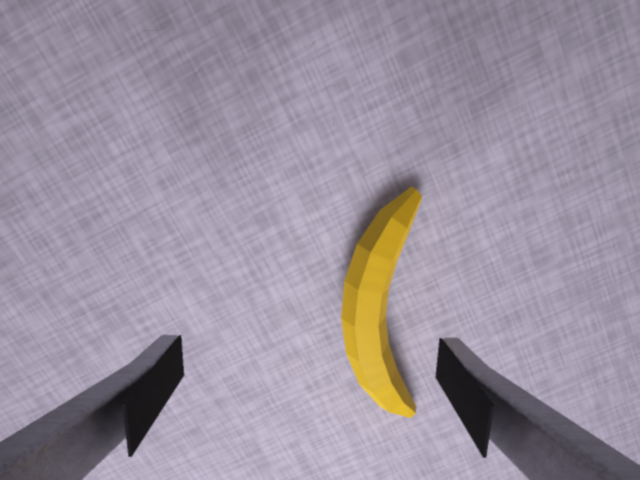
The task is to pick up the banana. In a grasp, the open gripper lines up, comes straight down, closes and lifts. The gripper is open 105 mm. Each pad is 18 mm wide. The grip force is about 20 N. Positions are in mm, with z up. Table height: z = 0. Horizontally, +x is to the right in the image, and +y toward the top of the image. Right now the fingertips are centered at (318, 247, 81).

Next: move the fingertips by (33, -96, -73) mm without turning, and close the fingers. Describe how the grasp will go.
It slips out of the fingers as they lift.
